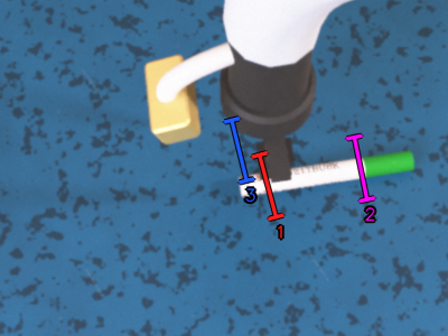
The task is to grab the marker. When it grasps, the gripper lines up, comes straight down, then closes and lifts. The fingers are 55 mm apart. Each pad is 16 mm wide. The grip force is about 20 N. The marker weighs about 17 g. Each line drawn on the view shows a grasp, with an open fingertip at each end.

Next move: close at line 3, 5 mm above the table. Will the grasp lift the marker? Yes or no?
No
